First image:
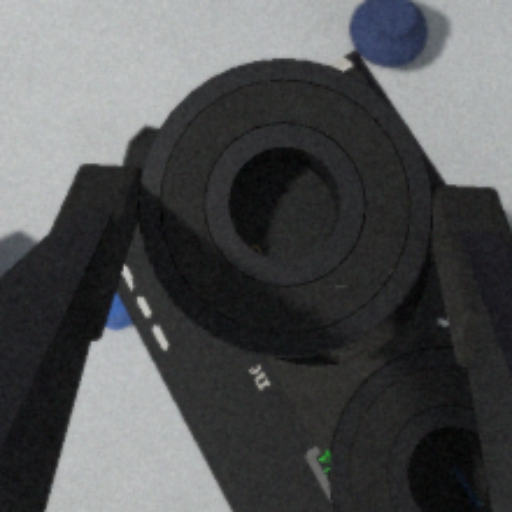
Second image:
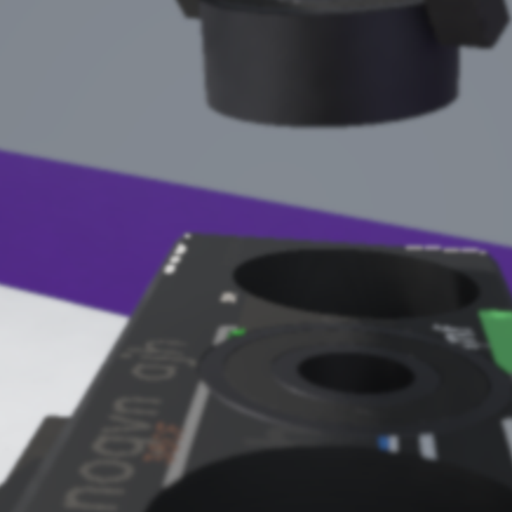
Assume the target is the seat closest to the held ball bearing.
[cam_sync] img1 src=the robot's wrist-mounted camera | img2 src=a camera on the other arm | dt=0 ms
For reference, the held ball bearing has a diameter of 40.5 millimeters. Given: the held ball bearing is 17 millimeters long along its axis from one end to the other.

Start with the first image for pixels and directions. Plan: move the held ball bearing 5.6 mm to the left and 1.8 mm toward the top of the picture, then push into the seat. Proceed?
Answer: Not yet. That move goes the wrong way. Tilt the held ball bearing's back end 8.8° toward the top of the picture, pivoting on its leading end. Shift the held ball bearing 5.6 mm to the right and 1.8 mm toward the top of the picture. Then slide it straight in.

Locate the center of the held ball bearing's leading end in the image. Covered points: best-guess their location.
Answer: (283, 213)

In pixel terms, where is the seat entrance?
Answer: (313, 244)

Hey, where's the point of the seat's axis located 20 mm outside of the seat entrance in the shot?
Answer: (317, 217)

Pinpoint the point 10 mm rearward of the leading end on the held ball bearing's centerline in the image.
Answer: (284, 207)

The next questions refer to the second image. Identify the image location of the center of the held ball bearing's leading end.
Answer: (331, 93)

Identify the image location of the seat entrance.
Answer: (355, 280)

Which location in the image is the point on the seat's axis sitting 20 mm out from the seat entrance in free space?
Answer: (363, 160)

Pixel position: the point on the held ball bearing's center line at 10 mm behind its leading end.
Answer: (330, 31)

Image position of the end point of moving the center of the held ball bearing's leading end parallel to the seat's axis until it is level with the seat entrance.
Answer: (320, 276)

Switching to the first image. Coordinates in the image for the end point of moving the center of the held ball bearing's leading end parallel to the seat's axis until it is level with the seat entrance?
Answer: (281, 255)
